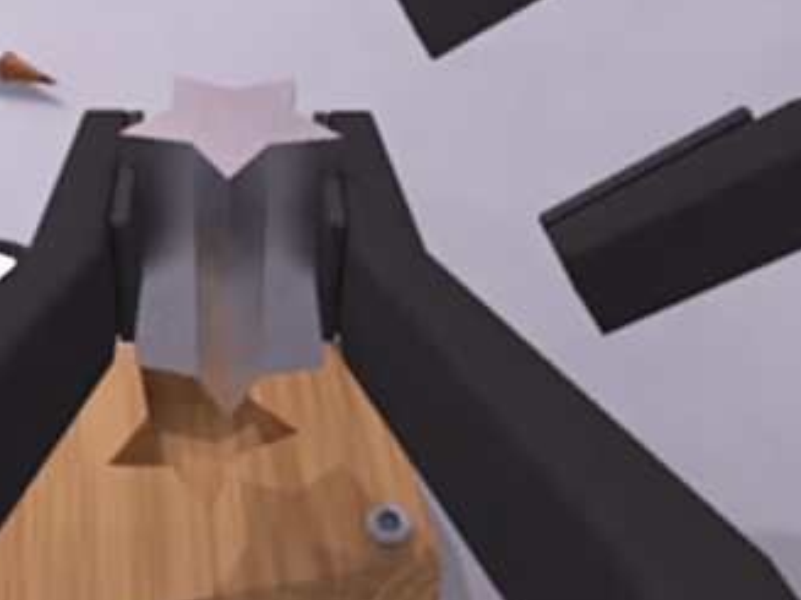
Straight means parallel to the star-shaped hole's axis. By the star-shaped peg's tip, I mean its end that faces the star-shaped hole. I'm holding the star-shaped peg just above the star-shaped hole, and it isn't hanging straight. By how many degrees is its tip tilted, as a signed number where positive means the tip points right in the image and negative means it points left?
-9°

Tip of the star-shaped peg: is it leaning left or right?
Left.

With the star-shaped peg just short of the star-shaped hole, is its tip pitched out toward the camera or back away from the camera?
Out toward the camera

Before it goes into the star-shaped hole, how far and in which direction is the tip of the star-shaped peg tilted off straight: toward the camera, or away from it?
10° toward the camera

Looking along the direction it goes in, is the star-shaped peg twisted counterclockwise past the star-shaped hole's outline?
No.

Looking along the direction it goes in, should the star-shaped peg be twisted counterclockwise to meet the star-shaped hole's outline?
Yes.

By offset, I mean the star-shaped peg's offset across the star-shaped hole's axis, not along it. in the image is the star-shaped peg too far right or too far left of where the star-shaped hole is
too far right

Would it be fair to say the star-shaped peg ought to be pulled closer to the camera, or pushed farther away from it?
pushed

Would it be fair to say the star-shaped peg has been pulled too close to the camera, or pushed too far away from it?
pulled

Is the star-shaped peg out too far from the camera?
No
